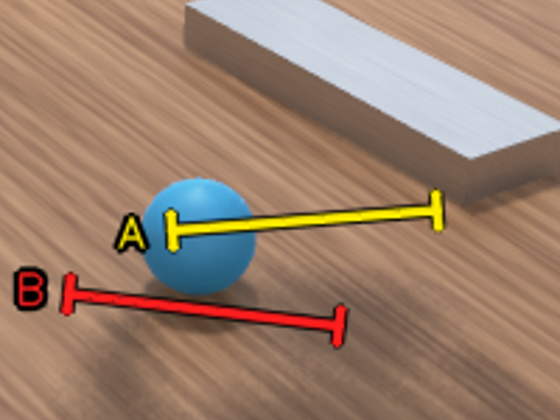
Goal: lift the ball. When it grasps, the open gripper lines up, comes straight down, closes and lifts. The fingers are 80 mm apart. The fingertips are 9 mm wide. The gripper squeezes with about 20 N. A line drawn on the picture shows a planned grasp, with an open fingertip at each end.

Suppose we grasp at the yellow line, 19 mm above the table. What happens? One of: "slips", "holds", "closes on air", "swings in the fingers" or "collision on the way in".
collision on the way in
